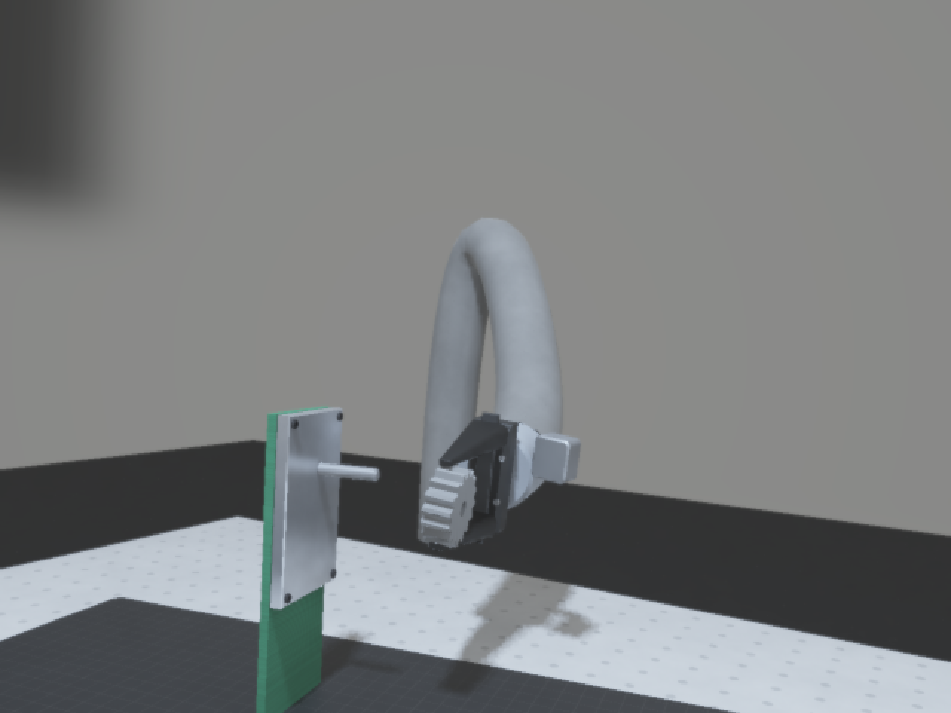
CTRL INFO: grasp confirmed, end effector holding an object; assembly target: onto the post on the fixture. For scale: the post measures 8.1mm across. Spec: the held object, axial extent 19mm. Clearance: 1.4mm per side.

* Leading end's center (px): [435, 501]
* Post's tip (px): [378, 475]
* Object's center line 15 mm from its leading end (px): [456, 507]
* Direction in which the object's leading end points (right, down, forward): [-0.93, -0.18, 0.31]
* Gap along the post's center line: 33.2 mm
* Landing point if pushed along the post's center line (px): [389, 496]
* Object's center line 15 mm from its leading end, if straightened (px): [457, 504]
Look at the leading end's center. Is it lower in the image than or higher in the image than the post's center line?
Lower
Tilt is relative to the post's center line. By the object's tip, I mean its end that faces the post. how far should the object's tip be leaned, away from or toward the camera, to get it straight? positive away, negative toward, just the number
+2.1°
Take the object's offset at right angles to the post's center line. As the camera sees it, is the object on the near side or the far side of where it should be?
the far side
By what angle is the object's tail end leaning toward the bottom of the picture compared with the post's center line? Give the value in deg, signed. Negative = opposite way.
7.4
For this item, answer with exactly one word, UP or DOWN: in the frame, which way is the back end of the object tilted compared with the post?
DOWN
